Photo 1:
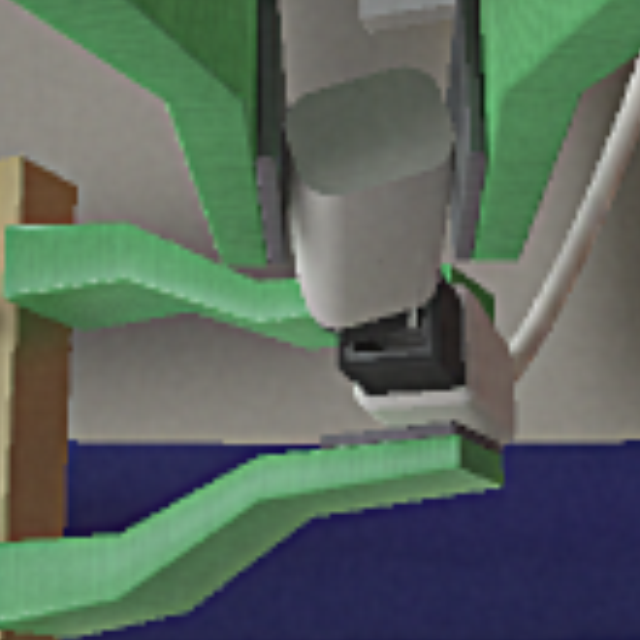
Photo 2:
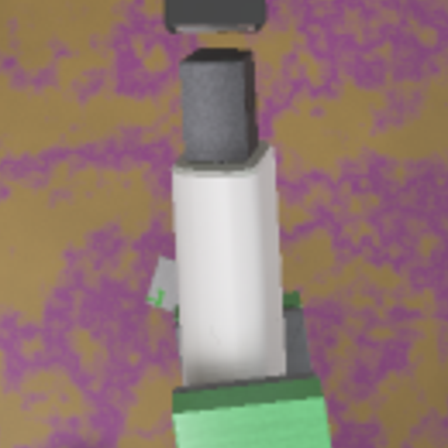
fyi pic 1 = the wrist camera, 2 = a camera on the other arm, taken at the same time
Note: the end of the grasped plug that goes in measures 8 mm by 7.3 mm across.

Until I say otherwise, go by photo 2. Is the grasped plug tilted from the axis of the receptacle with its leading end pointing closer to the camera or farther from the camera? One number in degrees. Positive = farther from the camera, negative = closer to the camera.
-15
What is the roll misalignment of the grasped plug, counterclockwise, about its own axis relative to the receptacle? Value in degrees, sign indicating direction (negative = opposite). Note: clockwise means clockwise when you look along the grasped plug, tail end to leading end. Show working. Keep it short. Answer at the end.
Across its leading end, its midline runs from [188, 53] to [248, 54]
Matched to the receptacle, that would run from [187, 55] to [249, 53]
So it's rolled about 16° counterclockwise
Final answer: 16
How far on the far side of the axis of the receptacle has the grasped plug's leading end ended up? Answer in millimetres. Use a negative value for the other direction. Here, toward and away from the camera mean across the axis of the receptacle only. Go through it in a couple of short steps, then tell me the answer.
Photo 2: leading end at [218, 54], receptacle at [214, 28]
Photo 1: leading end at [366, 309], receptacle at [387, 317]
Let g be the gap along the axis, d the offset away from photo 2's camera, and s the offset to the right in photo 2
s ≈ 0.3 mm
In photo 2 it looks 3.0 mm out along the axis: 1.0 g + 0.08 d = 3.0
In photo 1 it looks -1.2 mm across the axis (right is positive): 0.79 d + 0.61 s = -1.2
Solving: g = 3.1 mm, d = -1.8 mm
Final answer: -1.8
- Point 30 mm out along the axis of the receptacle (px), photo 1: [315, 237]
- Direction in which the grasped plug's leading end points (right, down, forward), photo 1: [0.08, 0.33, 0.94]
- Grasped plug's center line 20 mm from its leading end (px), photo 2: [227, 219]
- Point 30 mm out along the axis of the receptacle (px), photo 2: [223, 290]
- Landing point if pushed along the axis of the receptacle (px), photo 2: [217, 27]
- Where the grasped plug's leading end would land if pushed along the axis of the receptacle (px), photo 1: [373, 316]
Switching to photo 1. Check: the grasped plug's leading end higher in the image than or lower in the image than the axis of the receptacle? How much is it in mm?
0.3 mm higher
